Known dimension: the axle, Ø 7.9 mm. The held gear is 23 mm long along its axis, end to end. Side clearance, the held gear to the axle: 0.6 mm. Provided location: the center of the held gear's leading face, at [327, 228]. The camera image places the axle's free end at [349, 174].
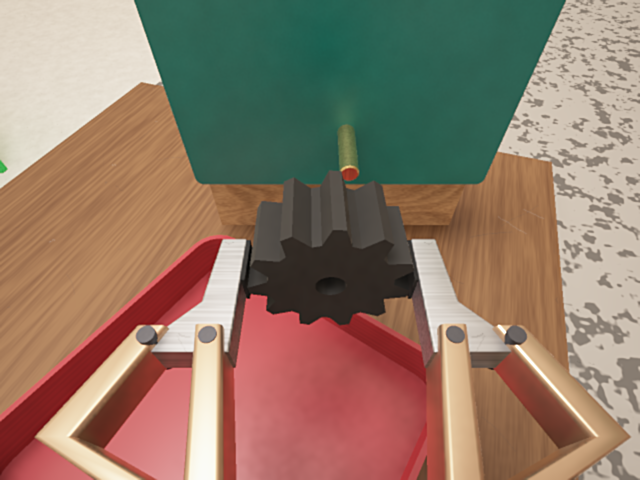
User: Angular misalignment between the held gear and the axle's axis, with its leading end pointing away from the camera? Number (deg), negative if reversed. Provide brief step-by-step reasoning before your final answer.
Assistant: If it were straight, the held gear would be seen about 49° from end-on
It's seen about 47° from end-on
Its back end leans 49 - 47 = 2° towards the camera, so its leading end points away from the camera
Final answer: 2

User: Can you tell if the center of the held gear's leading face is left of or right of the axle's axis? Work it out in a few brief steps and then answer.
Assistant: Leading end at [327, 228], axle at [349, 174]
Gap along the axis ≈ 36.1 mm
Pushed straight on, it lands at [326, 159]
Its miss has a component of 22.1 px left
Scale that way ≈ 2.49 px/mm
Offset = 22.1 / 2.49 = 8.9 mm
Final answer: Left

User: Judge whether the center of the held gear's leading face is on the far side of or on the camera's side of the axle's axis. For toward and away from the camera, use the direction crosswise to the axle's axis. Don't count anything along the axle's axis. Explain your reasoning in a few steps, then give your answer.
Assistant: Leading end at [327, 228], axle at [349, 174]
Gap along the axis ≈ 36.1 mm
Pushed straight on, it lands at [326, 159]
Its miss has a component of 15.6 px towards the camera
Scale that way ≈ 1.96 px/mm
Offset = 15.6 / 1.96 = 8.0 mm
Final answer: Camera's side

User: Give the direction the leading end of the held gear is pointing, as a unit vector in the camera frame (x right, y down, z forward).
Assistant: [-0.02, -0.75, 0.66]

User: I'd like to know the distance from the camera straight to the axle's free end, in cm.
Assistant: 15.3 cm

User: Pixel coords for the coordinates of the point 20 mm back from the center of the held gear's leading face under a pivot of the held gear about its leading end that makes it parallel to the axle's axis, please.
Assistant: [328, 279]

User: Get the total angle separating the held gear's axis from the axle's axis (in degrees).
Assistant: 2°
